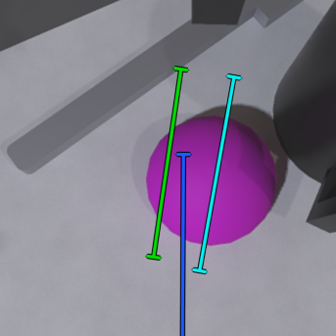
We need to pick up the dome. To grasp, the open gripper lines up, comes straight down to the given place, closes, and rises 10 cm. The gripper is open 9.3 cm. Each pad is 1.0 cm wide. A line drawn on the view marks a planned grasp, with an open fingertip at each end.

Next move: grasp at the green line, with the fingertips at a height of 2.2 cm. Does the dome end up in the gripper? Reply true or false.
false
